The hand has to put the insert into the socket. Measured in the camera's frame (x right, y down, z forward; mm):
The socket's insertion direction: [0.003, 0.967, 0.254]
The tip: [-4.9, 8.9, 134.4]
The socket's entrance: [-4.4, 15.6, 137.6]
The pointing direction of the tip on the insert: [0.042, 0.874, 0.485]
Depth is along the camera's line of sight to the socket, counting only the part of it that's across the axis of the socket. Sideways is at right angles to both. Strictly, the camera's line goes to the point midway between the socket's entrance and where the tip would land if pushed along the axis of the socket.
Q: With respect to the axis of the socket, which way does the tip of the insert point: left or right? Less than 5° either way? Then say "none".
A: none
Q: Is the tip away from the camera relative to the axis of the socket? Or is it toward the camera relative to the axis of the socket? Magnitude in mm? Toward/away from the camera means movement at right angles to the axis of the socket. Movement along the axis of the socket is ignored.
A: Toward, 1.3 mm
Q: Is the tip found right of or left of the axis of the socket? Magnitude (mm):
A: Left, 0.6 mm
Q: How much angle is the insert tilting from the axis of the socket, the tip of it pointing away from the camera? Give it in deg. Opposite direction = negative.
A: 14
